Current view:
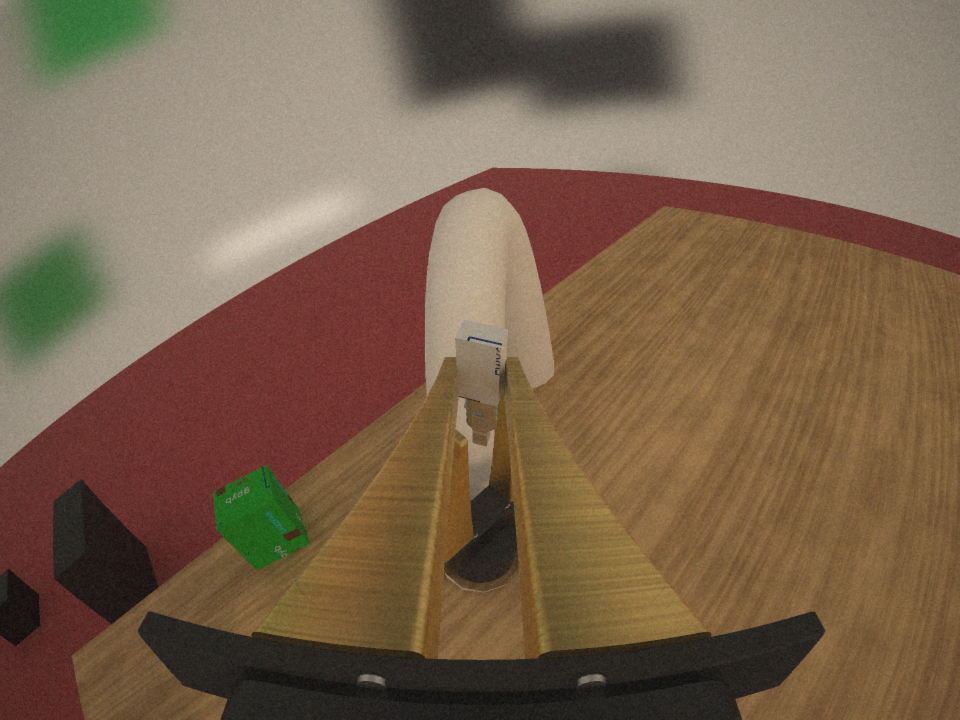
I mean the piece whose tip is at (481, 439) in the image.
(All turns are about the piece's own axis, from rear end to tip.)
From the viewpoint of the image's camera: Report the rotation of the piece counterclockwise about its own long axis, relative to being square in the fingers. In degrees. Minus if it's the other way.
-17
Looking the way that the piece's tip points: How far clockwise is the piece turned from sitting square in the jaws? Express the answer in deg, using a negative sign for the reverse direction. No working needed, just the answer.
17
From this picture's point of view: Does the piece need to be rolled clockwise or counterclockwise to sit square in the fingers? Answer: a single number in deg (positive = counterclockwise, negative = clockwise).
17
